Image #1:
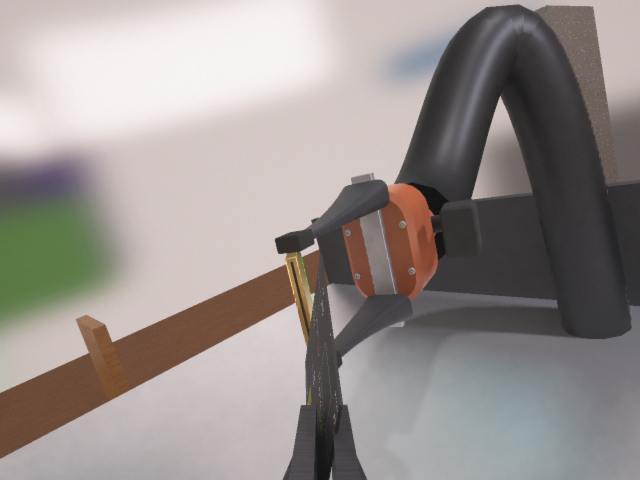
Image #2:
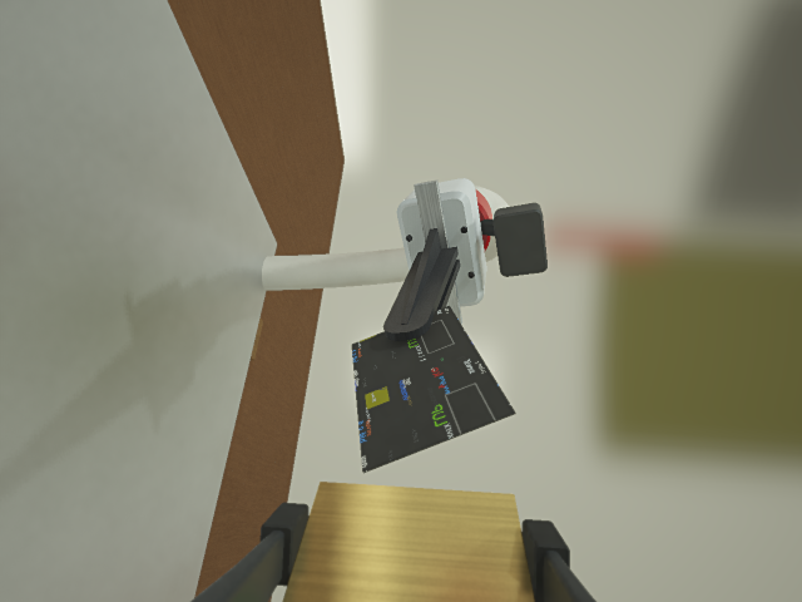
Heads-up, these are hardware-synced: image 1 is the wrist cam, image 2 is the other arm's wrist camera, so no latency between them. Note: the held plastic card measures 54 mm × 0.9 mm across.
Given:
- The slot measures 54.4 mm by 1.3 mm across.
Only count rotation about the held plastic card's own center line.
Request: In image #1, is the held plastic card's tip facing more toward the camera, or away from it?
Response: Away
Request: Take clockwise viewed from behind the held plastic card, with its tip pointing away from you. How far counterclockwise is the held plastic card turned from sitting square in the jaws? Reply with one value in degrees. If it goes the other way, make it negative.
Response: -8
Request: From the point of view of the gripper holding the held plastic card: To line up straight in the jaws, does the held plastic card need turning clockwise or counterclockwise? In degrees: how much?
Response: Counterclockwise, 8°
